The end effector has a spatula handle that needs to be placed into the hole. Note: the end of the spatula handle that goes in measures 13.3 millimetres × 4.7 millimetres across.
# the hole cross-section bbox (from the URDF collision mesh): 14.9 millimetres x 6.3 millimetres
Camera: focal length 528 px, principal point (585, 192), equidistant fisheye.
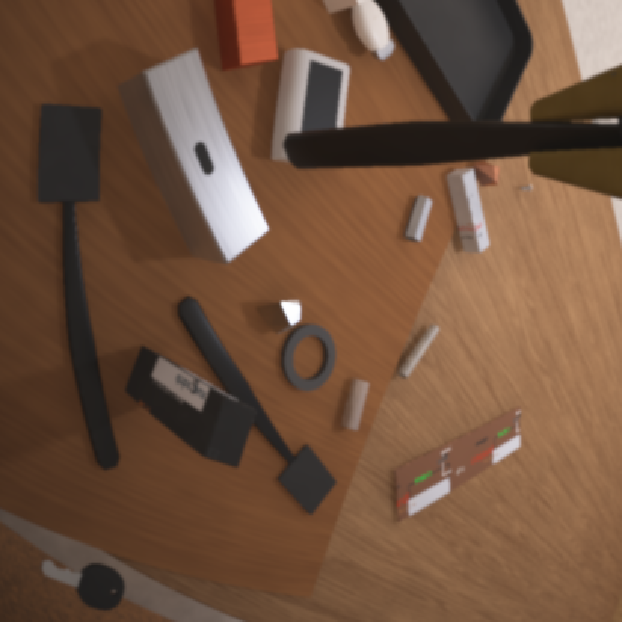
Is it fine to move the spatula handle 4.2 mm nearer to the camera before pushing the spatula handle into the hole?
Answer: Yes. It's already straight, so go ahead.
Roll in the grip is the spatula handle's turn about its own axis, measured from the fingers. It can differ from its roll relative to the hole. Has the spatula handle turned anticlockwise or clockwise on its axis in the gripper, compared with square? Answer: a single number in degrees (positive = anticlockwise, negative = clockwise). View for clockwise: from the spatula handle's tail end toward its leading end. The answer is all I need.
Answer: +31
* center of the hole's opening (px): (204, 158)
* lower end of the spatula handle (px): (288, 151)
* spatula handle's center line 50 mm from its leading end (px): (389, 145)
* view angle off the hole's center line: 27°
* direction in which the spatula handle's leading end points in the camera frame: [-0.93, -0.01, 0.37]
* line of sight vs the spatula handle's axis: 36°
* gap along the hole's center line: 59.4 mm
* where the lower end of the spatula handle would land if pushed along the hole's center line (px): (212, 158)
